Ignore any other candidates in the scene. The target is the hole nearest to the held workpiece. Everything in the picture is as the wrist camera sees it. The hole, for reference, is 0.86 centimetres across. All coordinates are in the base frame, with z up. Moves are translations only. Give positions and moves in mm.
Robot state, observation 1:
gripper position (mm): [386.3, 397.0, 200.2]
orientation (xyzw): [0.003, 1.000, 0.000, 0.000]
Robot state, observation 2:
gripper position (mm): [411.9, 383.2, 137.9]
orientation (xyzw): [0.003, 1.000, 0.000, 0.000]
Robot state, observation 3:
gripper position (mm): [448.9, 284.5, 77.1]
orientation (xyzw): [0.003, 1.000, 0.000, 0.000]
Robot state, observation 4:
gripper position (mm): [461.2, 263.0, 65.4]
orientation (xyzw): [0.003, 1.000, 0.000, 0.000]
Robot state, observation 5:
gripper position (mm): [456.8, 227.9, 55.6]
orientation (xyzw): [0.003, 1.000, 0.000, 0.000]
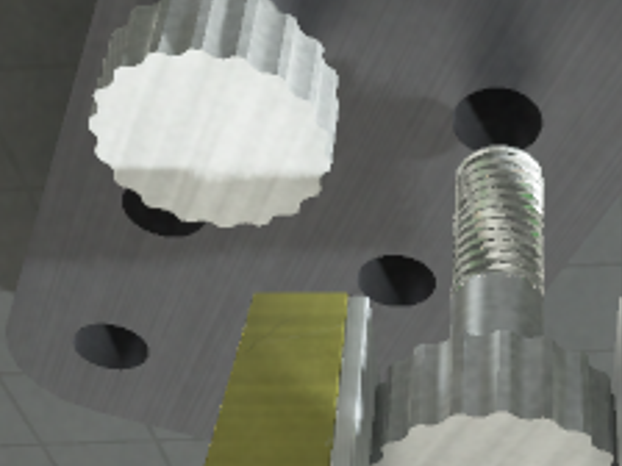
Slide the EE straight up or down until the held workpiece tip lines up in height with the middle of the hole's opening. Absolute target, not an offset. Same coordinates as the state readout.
[456.8, 227.9, 48.5]
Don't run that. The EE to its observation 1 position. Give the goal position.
[386.3, 397.0, 200.2]
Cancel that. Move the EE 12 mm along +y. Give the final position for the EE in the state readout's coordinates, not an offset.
[456.8, 239.9, 55.6]
